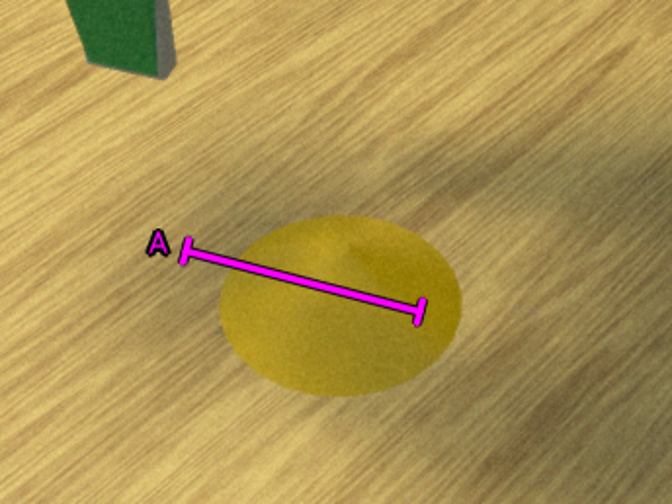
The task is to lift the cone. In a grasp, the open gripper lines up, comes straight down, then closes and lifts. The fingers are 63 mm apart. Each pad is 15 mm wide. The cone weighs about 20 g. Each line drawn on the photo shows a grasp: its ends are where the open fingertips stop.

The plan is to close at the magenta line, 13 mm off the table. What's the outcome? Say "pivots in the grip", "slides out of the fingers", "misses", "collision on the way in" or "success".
slides out of the fingers
